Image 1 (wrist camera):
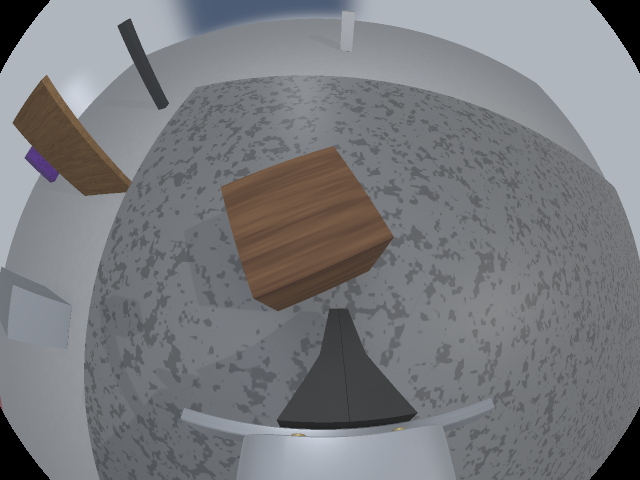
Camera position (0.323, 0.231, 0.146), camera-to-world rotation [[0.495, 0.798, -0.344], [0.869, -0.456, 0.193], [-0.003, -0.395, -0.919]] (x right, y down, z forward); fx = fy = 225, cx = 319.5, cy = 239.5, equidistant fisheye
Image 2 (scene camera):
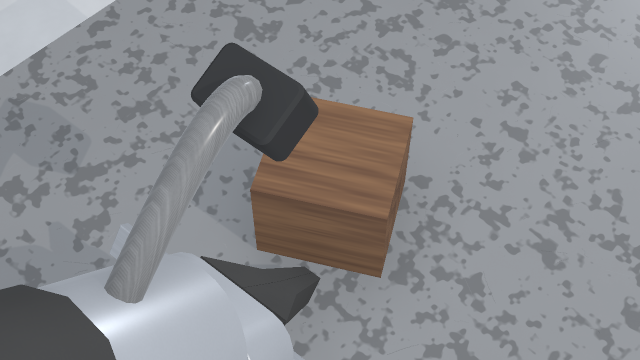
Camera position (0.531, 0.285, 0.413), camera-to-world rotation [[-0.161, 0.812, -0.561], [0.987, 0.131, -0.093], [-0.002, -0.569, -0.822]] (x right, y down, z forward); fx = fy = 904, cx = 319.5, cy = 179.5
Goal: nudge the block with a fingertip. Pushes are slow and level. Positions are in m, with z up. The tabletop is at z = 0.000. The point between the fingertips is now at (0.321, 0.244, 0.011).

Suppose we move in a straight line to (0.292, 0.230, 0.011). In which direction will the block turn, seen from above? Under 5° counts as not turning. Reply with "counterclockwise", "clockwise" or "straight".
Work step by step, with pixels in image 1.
The push goes from (337, 316) to (294, 287).
In image 1, it goes mostly left.
The center of mass is at (303, 233). Projected to the push's height, it's at (305, 244).
The push's line passes below the center of mass.
Pushing left, below the center of mass, turns it clockwise.
Answer: clockwise

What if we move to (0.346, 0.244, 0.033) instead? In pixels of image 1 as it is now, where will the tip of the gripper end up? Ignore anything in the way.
(367, 356)
